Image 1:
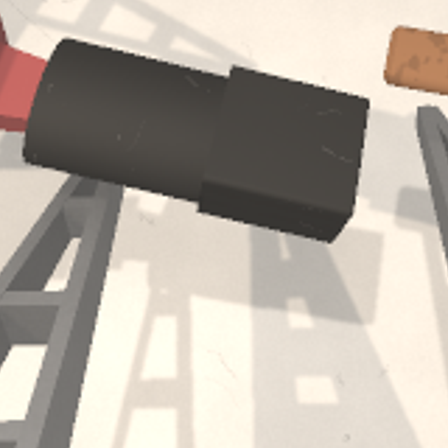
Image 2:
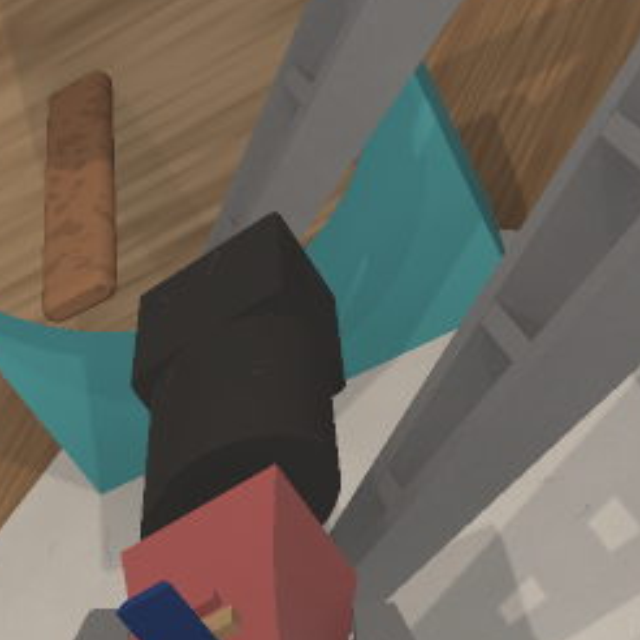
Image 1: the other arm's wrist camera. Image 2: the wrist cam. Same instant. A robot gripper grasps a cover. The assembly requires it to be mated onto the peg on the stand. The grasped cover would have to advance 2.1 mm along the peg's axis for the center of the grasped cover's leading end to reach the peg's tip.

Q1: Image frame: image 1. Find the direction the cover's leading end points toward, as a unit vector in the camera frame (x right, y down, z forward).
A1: [0.97, 0.23, 0.07]
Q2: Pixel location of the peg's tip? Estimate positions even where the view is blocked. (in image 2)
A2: [79, 302]
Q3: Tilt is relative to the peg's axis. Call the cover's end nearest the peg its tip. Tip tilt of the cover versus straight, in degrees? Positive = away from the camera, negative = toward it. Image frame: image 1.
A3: +10°
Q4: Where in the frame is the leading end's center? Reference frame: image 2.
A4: [237, 299]
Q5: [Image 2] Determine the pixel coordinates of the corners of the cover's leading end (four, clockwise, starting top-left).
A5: [136, 297], [276, 207], [338, 301], [201, 384]
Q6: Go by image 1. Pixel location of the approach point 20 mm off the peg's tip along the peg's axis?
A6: [268, 32]
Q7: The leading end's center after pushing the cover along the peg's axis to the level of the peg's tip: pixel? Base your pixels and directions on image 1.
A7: [363, 174]
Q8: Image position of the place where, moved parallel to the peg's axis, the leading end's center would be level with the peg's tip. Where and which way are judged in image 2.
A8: [236, 289]
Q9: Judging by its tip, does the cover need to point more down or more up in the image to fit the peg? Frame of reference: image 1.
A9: up
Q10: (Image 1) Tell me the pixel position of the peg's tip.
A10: [387, 53]
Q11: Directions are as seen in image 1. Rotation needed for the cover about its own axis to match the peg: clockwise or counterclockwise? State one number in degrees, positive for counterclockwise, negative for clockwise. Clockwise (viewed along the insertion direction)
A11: -5
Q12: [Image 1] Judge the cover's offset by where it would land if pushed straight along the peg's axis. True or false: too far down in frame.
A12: True
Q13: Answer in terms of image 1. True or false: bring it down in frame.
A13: False
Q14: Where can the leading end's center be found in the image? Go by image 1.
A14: [351, 172]
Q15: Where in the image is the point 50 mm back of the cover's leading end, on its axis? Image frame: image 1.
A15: [50, 99]
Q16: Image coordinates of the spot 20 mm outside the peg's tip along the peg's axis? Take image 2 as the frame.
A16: [79, 399]
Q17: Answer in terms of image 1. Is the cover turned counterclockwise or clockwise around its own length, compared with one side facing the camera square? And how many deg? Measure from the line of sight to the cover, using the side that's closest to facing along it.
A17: counterclockwise, 26 degrees
